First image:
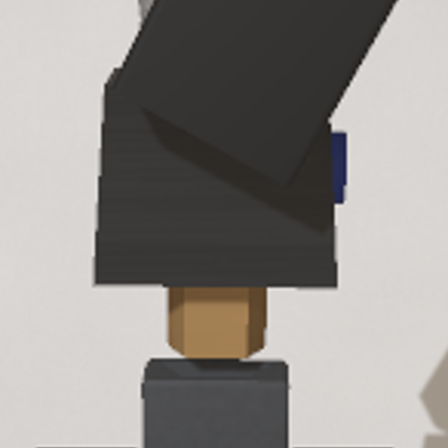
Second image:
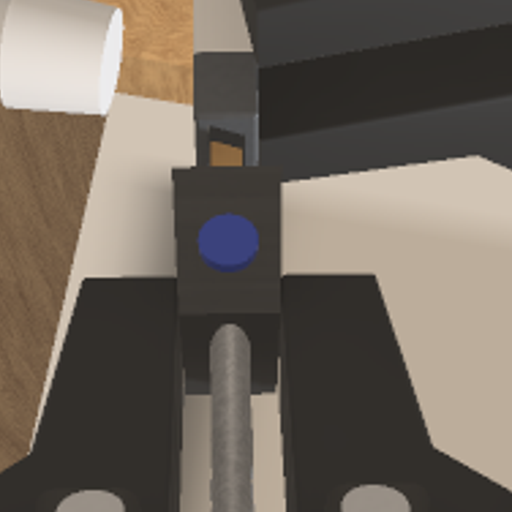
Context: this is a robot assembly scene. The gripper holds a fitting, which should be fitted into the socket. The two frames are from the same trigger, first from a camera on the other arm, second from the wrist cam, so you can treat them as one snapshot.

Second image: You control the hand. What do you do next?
It's lined up and straight, so push it straight in.
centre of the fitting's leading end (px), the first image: [216, 353]
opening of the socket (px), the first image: [216, 369]
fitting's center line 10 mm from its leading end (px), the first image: [217, 226]
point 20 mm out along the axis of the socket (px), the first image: [217, 110]
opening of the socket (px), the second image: [226, 152]
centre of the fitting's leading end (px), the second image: [227, 163]
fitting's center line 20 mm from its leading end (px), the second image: [230, 346]
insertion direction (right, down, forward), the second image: [-0.02, -0.88, 0.47]
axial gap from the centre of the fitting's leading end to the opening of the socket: 1 mm
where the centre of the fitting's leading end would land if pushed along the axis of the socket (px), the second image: [226, 152]
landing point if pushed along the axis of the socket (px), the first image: [216, 369]
